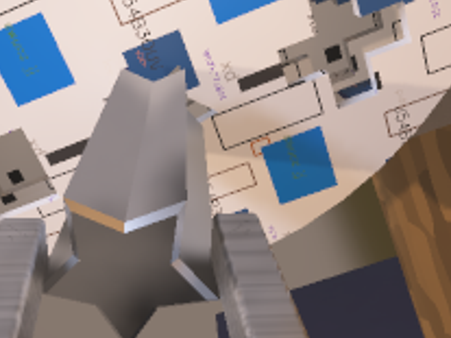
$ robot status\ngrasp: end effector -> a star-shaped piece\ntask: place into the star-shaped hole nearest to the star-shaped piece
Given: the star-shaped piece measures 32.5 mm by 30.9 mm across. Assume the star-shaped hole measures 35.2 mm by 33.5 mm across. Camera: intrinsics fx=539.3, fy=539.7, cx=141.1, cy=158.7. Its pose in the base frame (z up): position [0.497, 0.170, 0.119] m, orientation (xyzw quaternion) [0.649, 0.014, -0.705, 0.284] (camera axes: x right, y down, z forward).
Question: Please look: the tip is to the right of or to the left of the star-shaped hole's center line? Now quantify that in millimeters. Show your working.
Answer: Tip at (153,109), star-shaped hole at (164,115)
Gap along the axis ≈ 8.5 mm
Pushed straight in, it lands at (152,100)
Its miss has a component of 10.2 px to the left
Scale that way ≈ 2.91 px/mm
Offset = 10.2 / 2.91 = 3.5 mm
So: left, 3.5 mm

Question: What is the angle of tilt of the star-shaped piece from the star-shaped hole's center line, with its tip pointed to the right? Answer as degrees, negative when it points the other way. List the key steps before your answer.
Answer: Tip at (153,109)
50 mm back along its center line: (142,171)
If it were straight, that would be at (159,180)
The difference has a component of 15.5 px to the left
At about 4.12 px/mm, that's 15.5 / 4.12 = 3.8 mm
Its back end leans asin(3.8 / 50) = 4° that way, so its tip points to the right
So: 4

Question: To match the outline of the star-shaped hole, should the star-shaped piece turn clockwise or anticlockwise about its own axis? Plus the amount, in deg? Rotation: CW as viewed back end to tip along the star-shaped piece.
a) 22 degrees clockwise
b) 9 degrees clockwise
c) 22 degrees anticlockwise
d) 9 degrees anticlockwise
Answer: c

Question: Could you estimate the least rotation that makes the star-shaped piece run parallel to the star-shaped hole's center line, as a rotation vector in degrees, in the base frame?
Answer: [0, 3, -4]

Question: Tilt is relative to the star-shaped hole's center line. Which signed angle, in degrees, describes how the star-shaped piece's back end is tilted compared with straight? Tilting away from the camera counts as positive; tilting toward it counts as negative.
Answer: -3°

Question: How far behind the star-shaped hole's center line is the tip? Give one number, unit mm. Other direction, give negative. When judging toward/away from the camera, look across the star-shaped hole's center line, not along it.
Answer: -6.0

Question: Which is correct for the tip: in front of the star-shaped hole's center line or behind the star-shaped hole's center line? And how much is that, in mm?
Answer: in front, 6.0 mm

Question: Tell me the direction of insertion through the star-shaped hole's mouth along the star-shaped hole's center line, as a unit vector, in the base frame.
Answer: [-1.00, 0.01, 0.00]

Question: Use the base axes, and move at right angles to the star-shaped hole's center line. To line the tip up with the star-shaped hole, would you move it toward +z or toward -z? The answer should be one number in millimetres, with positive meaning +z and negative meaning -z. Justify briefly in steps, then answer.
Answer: Move to the right ≈ 3.5 mm, along [0.00, -0.27, -0.96]
Move away from the viewer ≈ 6.0 mm, along [-0.01, -0.96, 0.27]
z: 3.5 × -0.96 + 6.0 × 0.27 = -1.7 mm
So: -1.7

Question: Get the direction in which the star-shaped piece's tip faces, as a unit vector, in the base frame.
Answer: [-1.00, -0.06, -0.06]
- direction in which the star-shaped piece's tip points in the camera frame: [0.07, -0.39, 0.92]
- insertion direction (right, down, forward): [-0.01, -0.43, 0.90]
